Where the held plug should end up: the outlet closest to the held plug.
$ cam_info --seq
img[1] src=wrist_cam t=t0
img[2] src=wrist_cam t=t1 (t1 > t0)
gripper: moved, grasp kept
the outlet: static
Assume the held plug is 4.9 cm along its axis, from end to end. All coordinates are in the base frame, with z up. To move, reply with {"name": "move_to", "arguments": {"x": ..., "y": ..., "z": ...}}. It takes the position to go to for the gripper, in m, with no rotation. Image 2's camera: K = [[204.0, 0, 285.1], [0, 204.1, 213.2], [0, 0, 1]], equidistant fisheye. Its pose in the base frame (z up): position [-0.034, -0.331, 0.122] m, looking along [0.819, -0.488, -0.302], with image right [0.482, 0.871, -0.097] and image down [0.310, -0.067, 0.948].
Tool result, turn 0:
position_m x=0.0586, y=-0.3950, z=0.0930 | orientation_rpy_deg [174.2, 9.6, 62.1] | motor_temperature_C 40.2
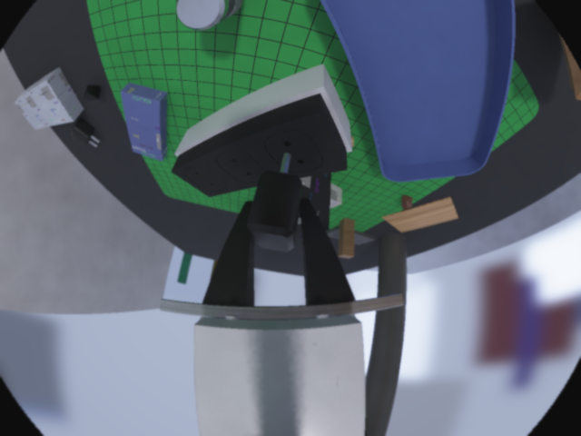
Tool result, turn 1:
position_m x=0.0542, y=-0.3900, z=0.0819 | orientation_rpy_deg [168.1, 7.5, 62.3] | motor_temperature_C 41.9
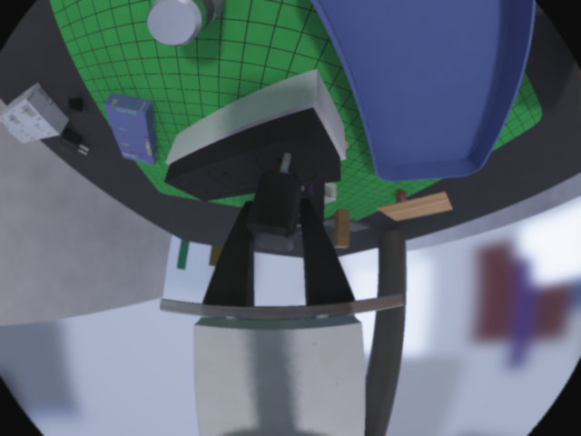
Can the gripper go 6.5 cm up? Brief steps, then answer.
Now at x=0.0542, y=-0.3900, z=0.0819
Move by x=0.0000, y=0.0000, z=0.0650
x: 0.0542 + 0.0000 = 0.0542
y: -0.3900 + 0.0000 = -0.3900
z: 0.0819 + 0.0650 = 0.1469
Answer: {"name": "move_to", "arguments": {"x": 0.0542, "y": -0.3900, "z": 0.1469}}
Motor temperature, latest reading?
41.9 C
